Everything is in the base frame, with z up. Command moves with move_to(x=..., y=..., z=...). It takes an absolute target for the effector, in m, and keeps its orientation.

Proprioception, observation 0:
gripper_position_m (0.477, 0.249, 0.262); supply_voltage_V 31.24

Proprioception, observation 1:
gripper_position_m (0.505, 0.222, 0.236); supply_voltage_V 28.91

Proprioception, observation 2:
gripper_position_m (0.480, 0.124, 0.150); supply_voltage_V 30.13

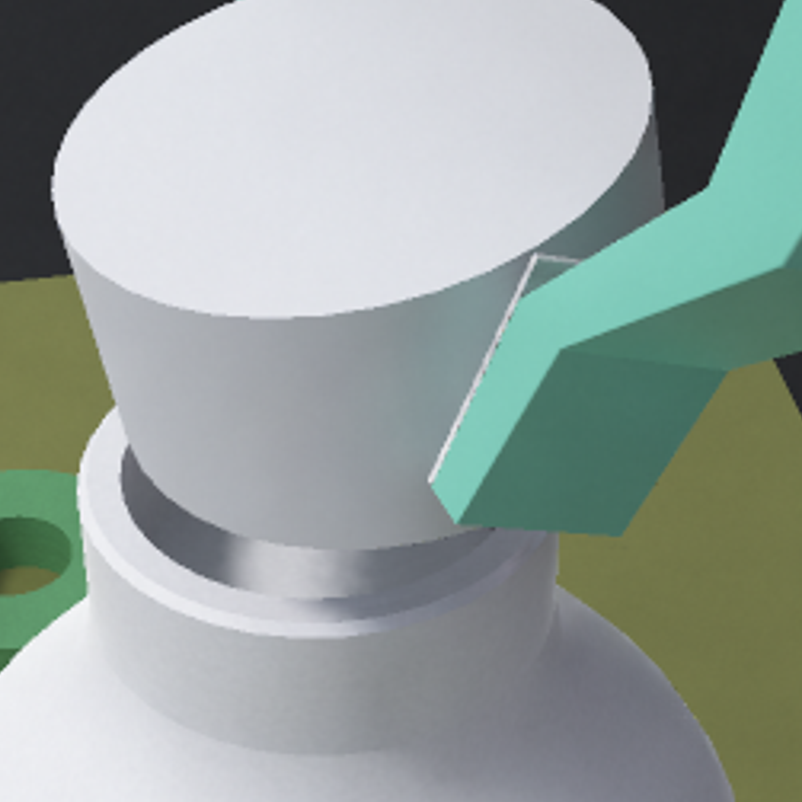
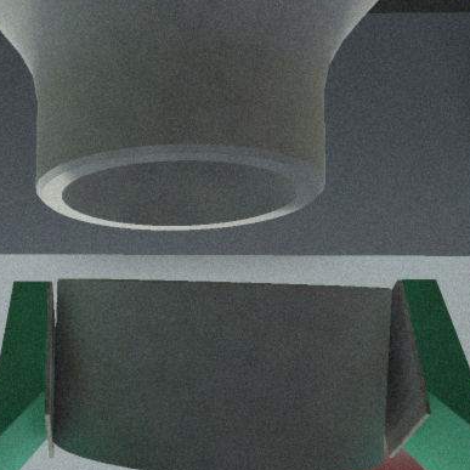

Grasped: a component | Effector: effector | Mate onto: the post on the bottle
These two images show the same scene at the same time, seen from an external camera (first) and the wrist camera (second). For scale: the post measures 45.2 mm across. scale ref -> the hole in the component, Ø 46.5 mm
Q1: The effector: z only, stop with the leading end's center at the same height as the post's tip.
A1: move_to(x=0.480, y=0.124, z=0.135)
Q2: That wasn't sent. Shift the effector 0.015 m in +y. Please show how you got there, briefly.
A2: Now at (0.480, 0.124, 0.150)
Move by (0.000, 0.015, 0.000)
x: 0.480 + 0.000 = 0.480
y: 0.124 + 0.015 = 0.139
z: 0.150 + 0.000 = 0.150
So: move_to(x=0.480, y=0.139, z=0.150)
